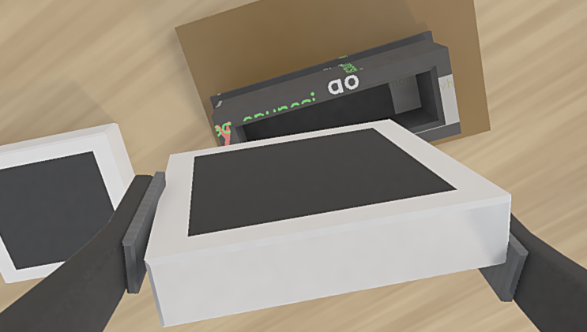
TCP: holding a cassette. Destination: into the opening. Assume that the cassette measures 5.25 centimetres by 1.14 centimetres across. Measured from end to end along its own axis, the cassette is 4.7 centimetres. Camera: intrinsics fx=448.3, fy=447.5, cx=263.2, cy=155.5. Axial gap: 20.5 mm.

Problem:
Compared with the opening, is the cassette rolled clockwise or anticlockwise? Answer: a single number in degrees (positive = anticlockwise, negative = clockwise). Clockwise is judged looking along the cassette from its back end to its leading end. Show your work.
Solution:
Across its leading end, its midline runs from (178, 175) to (386, 141)
Matched to the opening, that would run from (183, 191) to (384, 125)
So it's rolled about 10° clockwise
Answer: -10
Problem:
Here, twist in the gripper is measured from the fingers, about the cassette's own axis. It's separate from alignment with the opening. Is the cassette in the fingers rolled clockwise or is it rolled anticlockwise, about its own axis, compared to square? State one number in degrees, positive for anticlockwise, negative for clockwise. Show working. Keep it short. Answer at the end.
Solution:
Across its leading end, its midline runs from (178, 175) to (386, 141)
Square in the fingers, that would run from (176, 159) to (385, 157)
So it's rolled about 10° anticlockwise
Answer: 10
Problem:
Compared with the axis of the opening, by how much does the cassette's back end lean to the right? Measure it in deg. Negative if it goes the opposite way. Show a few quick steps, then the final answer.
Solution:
Leading end at (284, 158)
30 mm back along its center line: (311, 212)
If it were straight, that would be at (290, 219)
The difference has a component of 22.3 px to the right
At about 5.63 px/mm, that's 22.3 / 5.63 = 4.0 mm
Its back end leans asin(4.0 / 30) = 8° that way, so its leading end points to the left
Answer: 8
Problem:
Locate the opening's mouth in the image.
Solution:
(336, 125)
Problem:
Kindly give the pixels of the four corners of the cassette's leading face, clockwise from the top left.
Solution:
(174, 156), (385, 122), (387, 160), (182, 194)
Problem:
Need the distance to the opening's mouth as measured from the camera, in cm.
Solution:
12.8 cm
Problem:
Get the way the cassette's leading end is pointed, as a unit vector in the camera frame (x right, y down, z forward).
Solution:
[-0.12, -0.32, 0.94]
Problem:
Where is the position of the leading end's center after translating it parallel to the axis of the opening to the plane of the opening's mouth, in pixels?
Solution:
(281, 132)
